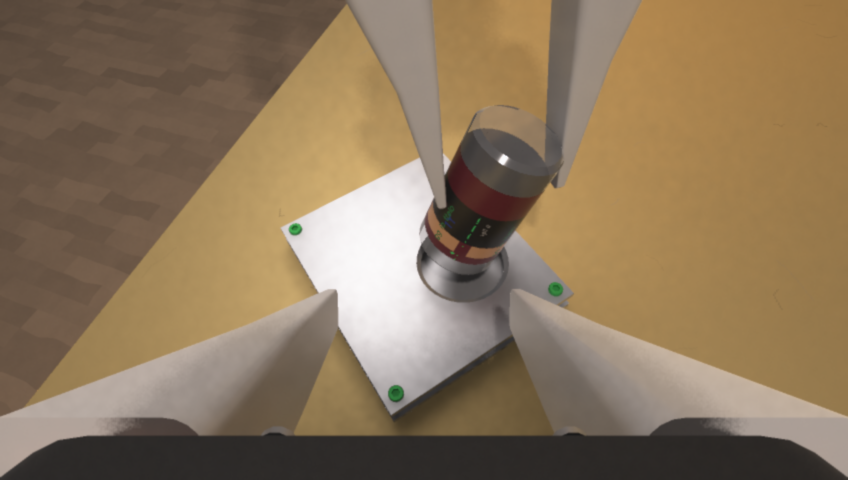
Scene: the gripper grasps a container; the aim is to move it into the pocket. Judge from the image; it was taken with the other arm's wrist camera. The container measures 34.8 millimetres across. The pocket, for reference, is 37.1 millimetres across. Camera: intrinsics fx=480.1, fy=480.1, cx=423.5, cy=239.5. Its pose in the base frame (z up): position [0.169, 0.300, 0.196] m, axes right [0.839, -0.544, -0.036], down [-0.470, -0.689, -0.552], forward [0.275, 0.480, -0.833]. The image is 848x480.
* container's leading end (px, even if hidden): x=455, y=243
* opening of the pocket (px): x=462, y=260
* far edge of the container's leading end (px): x=455, y=217
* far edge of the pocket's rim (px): x=463, y=226
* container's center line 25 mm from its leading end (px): x=478, y=206
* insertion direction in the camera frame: [0.04, 0.55, 0.83]
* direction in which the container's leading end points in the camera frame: [-0.31, 0.60, 0.74]
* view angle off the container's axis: 44°
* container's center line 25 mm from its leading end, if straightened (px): x=456, y=208
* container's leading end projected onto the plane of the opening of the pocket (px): x=455, y=253
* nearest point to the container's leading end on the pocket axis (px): x=462, y=251
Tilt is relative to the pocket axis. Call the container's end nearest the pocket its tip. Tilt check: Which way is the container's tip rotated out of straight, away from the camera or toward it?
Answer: The tip is rotated 7° toward the camera.
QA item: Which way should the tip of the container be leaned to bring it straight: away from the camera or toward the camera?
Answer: The tip should be leaned 7° away from the camera.
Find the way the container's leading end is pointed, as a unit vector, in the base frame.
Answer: [-0.34, 0.11, -0.94]
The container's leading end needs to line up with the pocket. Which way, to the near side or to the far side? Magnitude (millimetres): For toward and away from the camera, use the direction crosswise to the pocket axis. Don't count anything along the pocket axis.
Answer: 3.7 mm to the near side
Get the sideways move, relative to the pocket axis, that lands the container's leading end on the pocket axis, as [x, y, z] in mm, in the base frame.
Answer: [0.3, -4.9, 0.0]
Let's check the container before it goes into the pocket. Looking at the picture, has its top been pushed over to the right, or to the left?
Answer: Right
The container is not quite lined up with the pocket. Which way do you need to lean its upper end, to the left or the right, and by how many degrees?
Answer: To the left, 20°
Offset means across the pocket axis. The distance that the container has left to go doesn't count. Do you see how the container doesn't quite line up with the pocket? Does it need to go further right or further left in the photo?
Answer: It needs to go further right.
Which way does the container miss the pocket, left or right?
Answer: left
